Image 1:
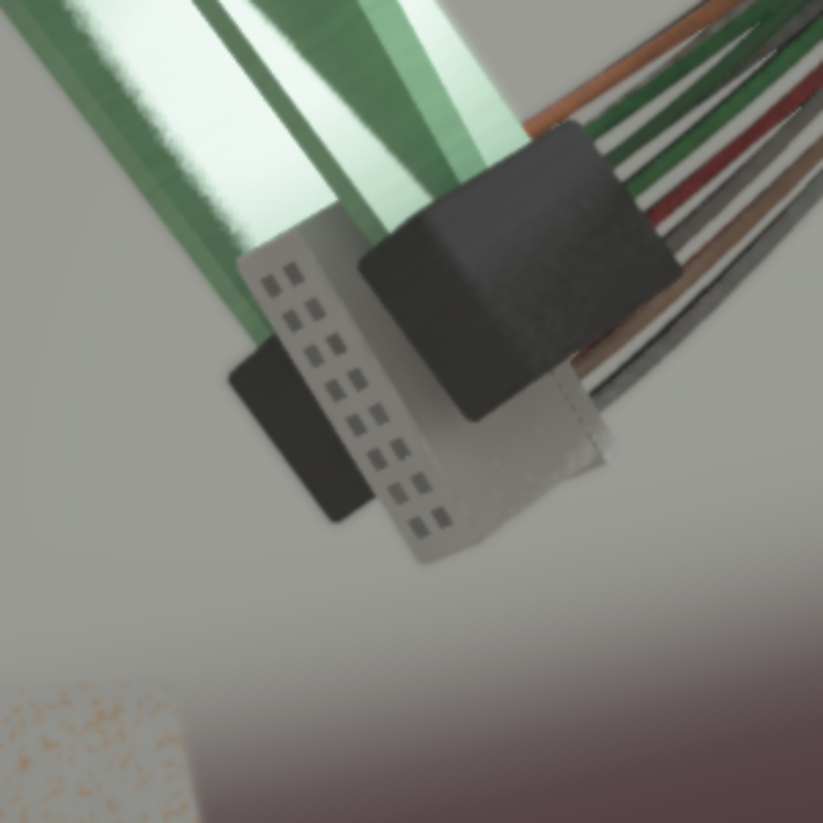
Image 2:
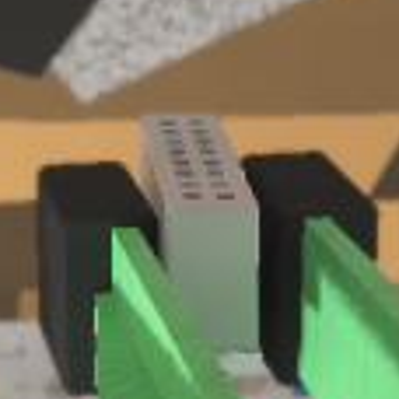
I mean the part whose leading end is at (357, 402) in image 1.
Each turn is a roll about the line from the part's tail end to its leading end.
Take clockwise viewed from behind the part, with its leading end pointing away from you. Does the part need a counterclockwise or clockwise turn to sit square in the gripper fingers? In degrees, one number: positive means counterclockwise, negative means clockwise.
-8

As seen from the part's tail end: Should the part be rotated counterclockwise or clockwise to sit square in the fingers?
clockwise

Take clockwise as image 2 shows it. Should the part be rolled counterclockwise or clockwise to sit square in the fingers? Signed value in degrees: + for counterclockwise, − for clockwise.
8

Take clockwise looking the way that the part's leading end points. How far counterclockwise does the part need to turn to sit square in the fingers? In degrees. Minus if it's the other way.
-8
